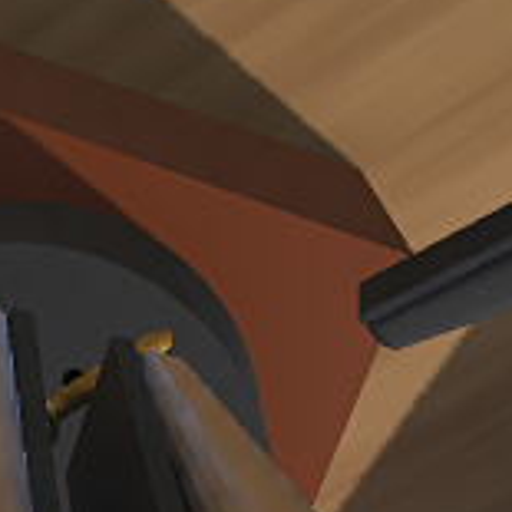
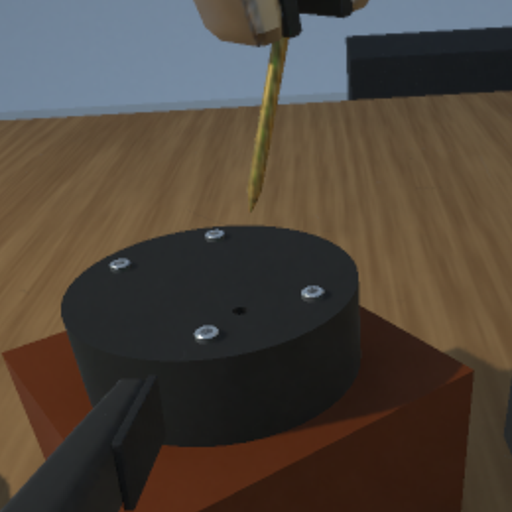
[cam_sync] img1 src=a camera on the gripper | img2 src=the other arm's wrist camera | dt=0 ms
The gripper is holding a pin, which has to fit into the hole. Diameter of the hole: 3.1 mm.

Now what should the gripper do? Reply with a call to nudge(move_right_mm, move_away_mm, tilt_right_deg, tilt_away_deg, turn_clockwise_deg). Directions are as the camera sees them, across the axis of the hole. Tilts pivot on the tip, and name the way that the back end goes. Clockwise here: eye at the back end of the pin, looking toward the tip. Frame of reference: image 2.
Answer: nudge(-4.0, 18.8, -18, -9, 0)
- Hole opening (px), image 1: [74, 381]
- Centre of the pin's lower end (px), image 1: [170, 333]
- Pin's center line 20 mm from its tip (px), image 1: [100, 379]
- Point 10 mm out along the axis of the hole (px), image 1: [69, 414]
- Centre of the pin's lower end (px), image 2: [250, 211]
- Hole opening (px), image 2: [240, 310]
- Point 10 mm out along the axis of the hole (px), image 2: [233, 262]
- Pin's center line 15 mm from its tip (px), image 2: [269, 103]
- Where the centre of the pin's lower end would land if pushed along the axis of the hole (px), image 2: [269, 358]
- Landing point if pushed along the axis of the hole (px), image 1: [167, 257]

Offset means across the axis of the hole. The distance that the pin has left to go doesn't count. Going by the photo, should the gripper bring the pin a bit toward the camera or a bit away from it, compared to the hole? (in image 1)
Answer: A bit away from the camera, 16.3 mm.

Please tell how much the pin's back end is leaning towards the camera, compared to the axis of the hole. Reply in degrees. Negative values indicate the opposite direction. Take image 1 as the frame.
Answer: 6

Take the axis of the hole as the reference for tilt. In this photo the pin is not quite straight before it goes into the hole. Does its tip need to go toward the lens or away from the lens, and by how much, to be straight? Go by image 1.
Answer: Toward the lens, 6°
